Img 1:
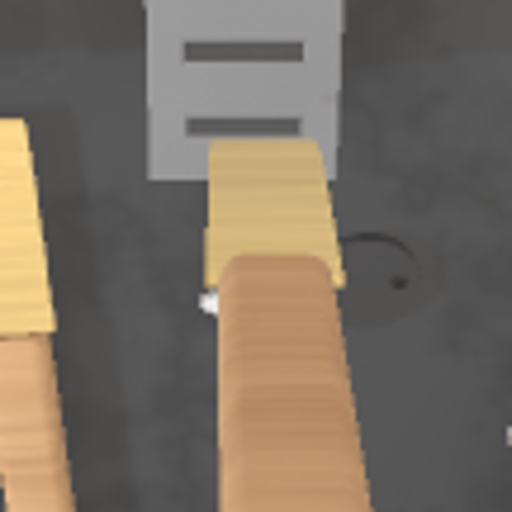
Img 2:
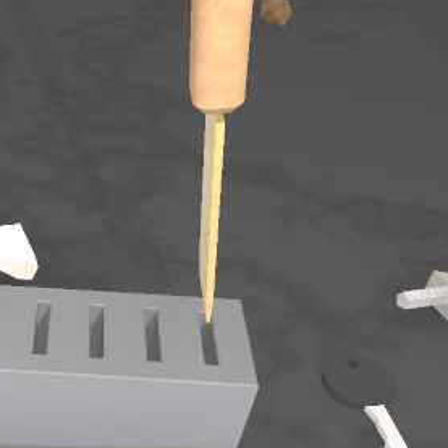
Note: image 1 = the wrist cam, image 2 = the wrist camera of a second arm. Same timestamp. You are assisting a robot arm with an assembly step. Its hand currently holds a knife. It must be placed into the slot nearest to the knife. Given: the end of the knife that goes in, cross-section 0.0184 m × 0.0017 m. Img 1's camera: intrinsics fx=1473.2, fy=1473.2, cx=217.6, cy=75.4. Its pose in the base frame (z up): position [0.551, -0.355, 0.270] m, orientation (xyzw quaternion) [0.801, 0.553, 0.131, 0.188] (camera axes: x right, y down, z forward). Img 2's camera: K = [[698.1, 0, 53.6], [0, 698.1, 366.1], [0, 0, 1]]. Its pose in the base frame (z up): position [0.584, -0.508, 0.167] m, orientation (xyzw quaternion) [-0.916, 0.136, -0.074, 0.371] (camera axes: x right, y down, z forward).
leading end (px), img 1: (263, 143)
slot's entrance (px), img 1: (244, 127)
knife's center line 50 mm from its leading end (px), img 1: (274, 273)
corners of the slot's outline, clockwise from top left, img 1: (186, 119), (302, 119), (301, 136), (186, 136)
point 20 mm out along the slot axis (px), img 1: (246, 186)
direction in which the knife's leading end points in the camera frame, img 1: [0.00, -0.31, 0.95]
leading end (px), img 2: (204, 300)
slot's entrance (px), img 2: (208, 336)
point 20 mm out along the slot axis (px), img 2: (223, 276)
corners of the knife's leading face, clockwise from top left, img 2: (200, 278), (203, 278), (209, 322), (206, 323)
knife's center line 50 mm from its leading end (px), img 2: (215, 113)
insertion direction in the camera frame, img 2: [-0.03, 0.70, 0.71]
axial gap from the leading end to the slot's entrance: 9.8 mm
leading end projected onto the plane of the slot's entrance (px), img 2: (197, 328)
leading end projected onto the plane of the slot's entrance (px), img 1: (262, 115)
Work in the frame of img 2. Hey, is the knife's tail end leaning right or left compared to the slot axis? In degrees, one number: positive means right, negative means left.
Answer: -8
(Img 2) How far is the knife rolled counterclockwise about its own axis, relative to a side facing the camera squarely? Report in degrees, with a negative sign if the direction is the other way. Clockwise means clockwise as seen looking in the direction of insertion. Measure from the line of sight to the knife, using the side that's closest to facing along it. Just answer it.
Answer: 7
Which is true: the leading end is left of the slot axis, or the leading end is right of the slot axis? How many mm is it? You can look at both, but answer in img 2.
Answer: left, 3.1 mm
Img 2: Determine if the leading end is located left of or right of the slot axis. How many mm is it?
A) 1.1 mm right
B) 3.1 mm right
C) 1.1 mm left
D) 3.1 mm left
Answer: D
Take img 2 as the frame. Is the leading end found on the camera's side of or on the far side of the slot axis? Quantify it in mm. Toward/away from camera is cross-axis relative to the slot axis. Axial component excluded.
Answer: far side, 2.3 mm
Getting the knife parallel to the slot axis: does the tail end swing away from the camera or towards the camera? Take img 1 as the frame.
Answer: away
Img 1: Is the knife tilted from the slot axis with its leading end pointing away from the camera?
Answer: yes
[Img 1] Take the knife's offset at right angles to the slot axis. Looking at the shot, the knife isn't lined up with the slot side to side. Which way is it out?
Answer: Right
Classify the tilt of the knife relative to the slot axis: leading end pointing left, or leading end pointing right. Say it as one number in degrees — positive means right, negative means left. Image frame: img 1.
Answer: 0
